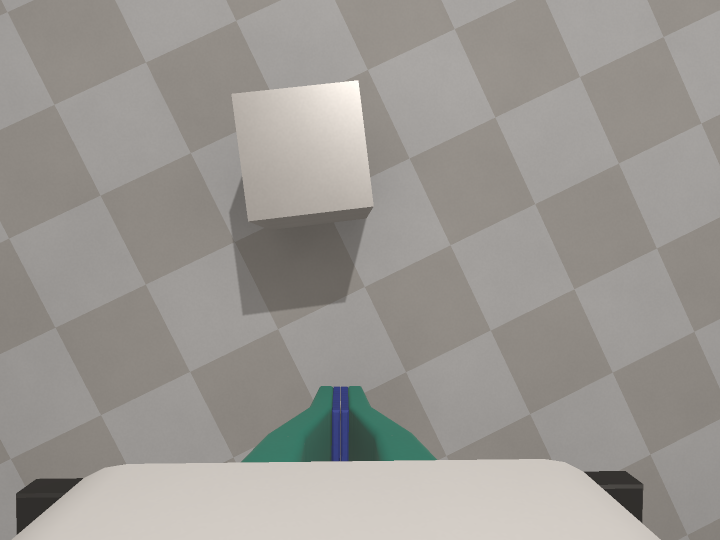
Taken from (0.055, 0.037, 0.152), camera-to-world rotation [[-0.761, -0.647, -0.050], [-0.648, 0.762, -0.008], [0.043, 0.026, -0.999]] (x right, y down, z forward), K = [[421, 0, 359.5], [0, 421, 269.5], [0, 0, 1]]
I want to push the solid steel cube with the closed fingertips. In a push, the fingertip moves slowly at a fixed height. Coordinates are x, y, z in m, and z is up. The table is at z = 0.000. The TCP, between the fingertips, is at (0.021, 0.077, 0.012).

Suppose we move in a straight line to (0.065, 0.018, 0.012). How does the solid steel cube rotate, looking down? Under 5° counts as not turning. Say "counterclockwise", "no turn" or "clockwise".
counterclockwise

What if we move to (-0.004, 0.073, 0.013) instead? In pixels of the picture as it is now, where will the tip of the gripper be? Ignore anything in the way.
(405, 452)
